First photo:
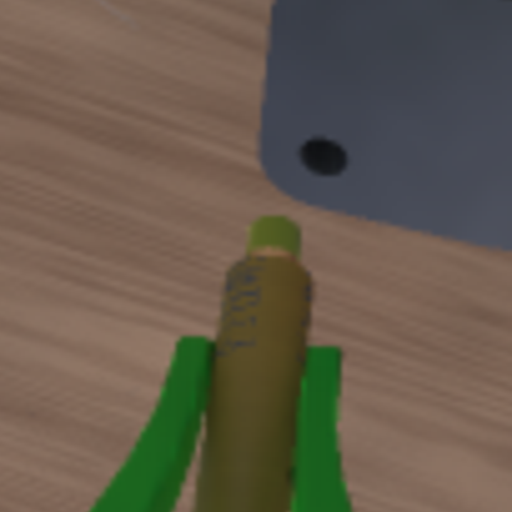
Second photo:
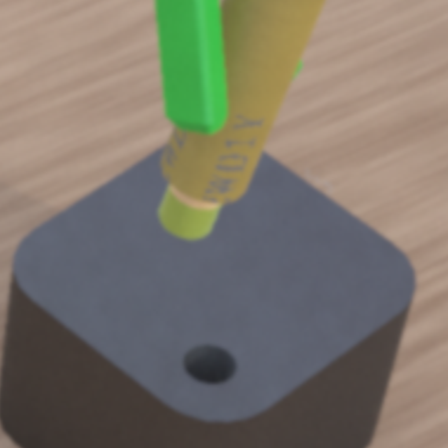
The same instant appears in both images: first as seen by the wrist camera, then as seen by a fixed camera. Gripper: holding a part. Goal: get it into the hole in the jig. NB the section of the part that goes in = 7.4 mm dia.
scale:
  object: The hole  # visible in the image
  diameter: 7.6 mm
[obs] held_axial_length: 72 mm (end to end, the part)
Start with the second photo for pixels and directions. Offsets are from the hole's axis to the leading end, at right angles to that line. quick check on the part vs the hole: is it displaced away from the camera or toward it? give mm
away from the camera, 2 mm
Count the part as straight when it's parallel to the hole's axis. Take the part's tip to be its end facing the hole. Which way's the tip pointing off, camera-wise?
Toward the camera.
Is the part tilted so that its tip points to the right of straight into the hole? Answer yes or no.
no
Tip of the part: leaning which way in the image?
Left
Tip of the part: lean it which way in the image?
Right
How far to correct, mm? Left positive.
-7 mm
